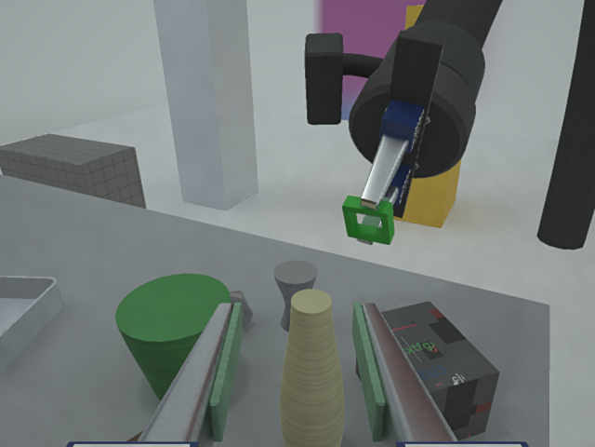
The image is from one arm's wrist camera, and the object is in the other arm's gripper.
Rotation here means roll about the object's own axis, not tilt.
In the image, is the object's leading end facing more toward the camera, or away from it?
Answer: toward

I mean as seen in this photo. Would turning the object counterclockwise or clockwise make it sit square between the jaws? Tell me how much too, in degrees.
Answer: clockwise, 11 degrees
